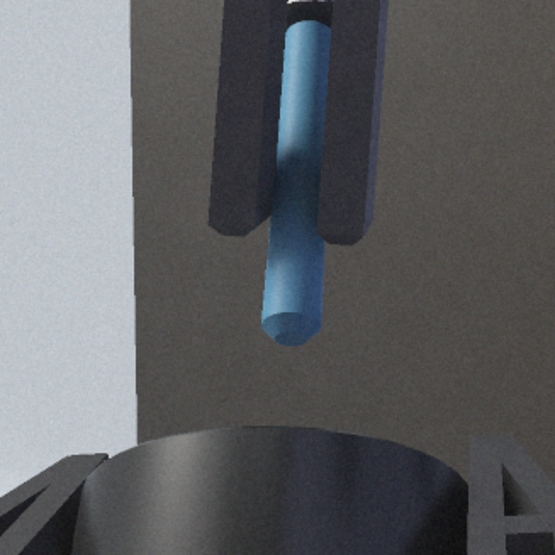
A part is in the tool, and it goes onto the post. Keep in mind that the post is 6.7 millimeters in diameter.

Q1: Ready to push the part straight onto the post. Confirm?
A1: Yes. It's lined up and straight, so slide it straight on.
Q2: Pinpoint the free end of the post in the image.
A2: (290, 339)
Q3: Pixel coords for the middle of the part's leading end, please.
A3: (280, 501)
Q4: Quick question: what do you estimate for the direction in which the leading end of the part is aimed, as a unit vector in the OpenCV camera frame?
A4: [-0.02, -0.76, 0.65]
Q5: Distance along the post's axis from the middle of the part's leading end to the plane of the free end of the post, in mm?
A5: 17.8 mm
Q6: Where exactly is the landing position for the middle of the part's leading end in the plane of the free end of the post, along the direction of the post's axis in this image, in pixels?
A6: (290, 339)
